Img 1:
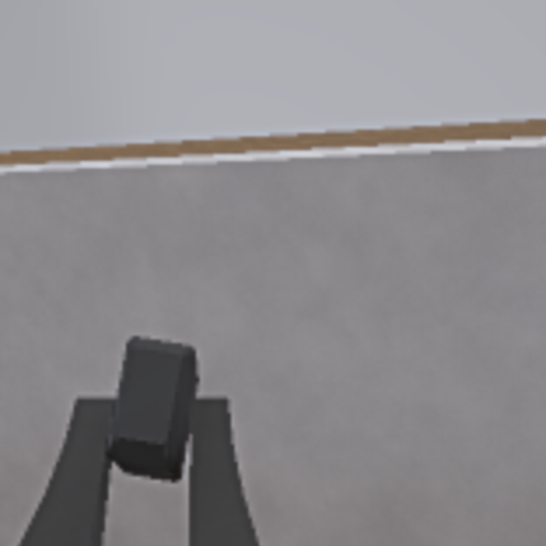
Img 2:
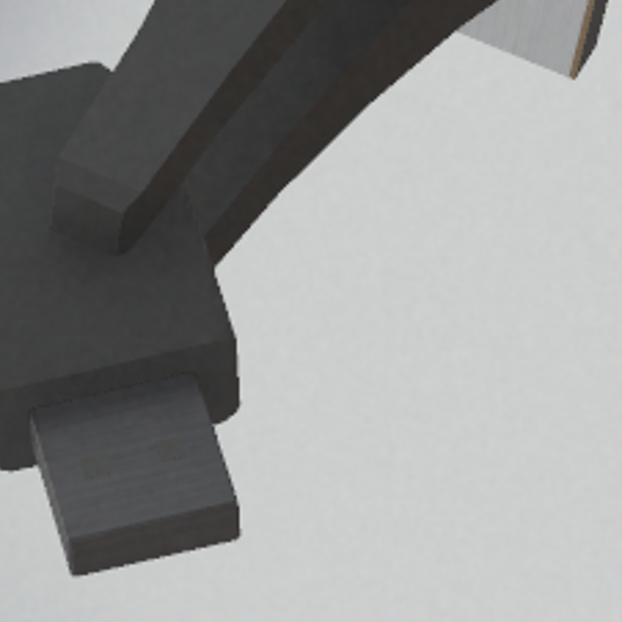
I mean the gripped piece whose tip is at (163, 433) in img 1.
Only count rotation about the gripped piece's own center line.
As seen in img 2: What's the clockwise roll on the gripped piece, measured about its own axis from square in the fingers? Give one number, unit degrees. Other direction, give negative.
-10
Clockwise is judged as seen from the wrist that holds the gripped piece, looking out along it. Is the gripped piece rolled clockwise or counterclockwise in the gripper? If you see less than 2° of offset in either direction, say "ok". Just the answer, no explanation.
Clockwise
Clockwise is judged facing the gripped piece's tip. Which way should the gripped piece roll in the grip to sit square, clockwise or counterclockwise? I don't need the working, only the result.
Clockwise
